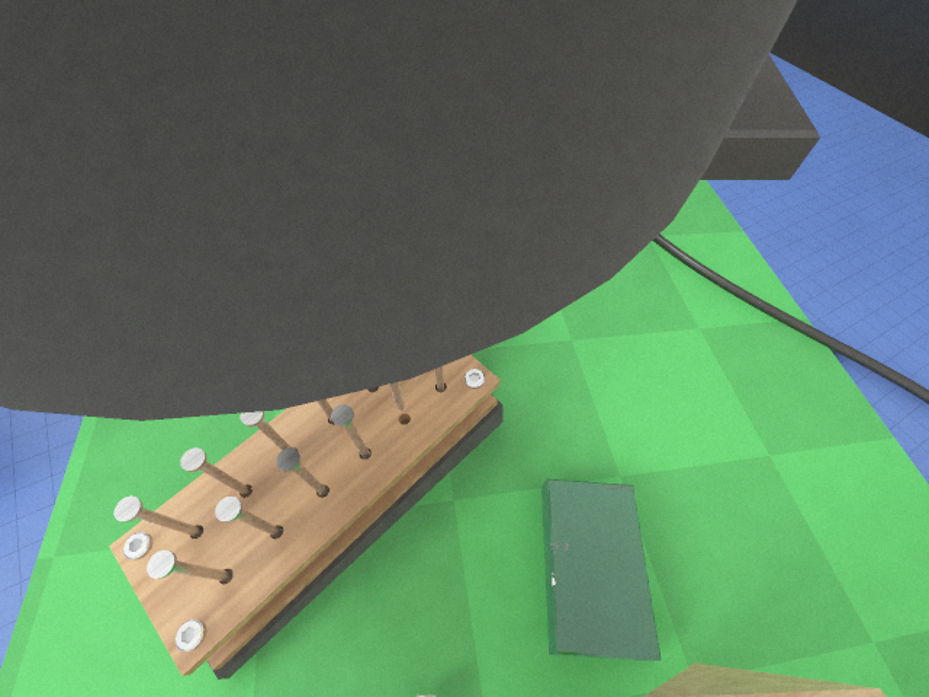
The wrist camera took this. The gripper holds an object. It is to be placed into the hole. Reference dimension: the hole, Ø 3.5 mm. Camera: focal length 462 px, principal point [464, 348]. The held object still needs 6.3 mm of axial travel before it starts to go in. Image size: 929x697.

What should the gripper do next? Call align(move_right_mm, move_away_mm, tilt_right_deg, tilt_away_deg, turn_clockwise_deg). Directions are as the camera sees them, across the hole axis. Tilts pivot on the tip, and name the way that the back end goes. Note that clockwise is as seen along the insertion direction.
align(0.0, 0.0, 0, 0, 0)
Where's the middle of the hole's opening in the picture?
[404, 419]
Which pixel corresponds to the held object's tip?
[402, 410]
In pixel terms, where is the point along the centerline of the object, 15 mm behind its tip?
[394, 386]
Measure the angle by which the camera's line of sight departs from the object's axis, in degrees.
24 deg
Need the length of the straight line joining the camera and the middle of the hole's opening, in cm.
13.5 cm
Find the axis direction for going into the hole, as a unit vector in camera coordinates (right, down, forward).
[0.00, 0.51, 0.86]
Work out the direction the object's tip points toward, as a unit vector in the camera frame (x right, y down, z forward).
[0.00, 0.51, 0.86]
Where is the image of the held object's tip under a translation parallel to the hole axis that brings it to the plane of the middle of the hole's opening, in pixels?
[404, 419]
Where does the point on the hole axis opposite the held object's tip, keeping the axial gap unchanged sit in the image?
[402, 410]
